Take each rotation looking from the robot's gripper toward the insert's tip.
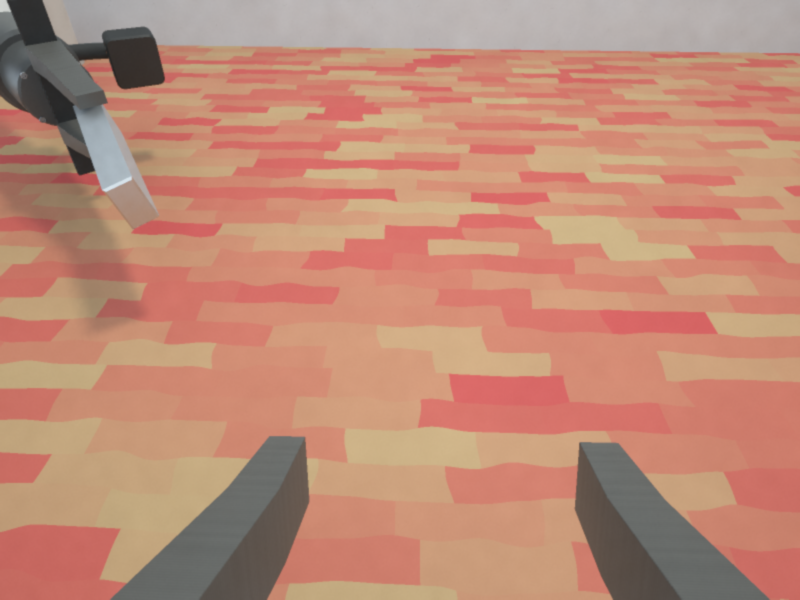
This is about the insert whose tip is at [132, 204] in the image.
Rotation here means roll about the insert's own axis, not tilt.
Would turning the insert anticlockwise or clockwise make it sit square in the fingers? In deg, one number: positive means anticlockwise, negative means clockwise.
15
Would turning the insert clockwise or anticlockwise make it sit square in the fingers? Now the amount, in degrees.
anticlockwise, 15°
